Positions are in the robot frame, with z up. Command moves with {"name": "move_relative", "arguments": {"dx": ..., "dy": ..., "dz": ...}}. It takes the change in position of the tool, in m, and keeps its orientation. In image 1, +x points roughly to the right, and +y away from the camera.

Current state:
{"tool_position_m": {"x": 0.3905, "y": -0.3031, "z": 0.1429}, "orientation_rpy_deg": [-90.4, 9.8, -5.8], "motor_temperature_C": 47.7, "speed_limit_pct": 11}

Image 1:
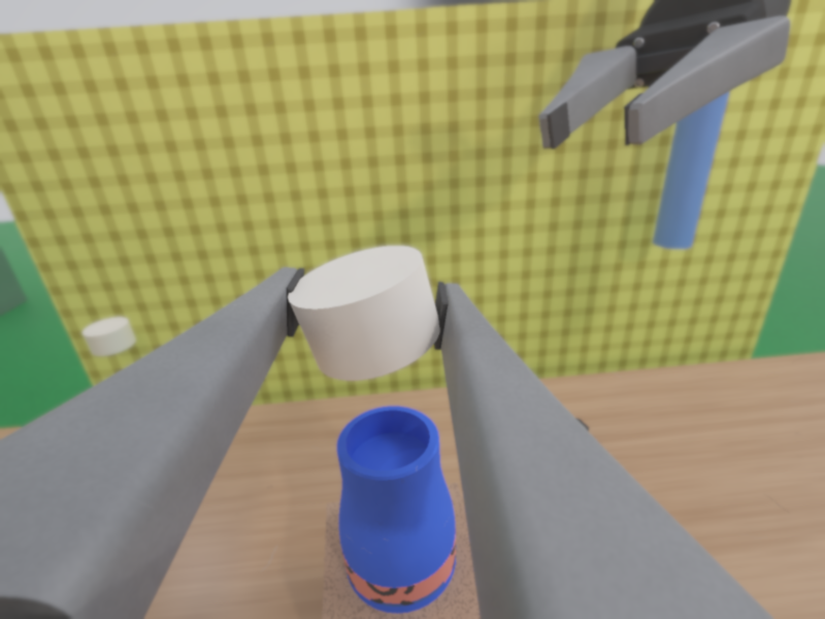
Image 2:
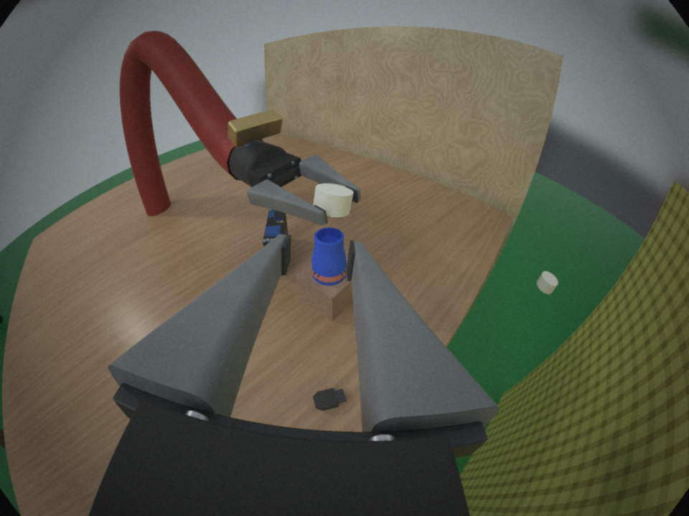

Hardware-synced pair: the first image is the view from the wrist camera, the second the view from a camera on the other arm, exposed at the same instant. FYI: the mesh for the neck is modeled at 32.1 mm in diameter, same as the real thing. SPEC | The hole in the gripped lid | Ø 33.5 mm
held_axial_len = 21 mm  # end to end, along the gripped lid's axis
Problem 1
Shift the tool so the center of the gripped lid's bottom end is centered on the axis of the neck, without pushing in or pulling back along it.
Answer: {"name": "move_relative", "arguments": {"dx": -0.0004, "dy": -0.0032, "dz": 0.0000}}
